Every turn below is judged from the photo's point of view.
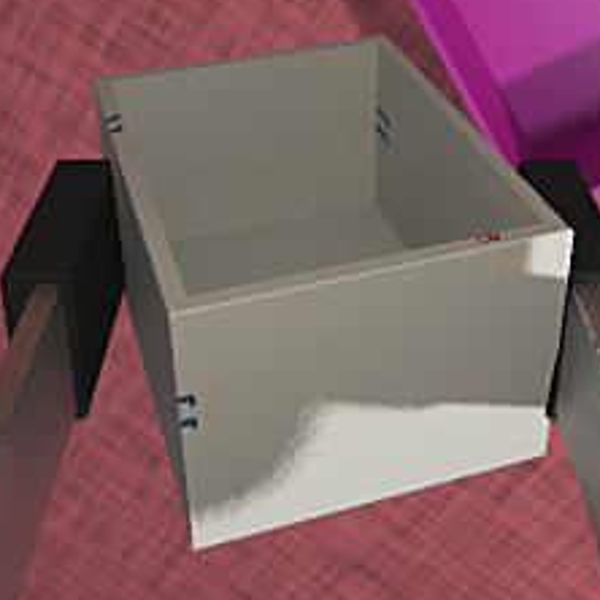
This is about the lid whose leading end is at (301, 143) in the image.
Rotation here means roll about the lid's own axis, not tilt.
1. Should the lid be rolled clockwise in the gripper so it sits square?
yes

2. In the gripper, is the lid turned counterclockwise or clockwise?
counterclockwise
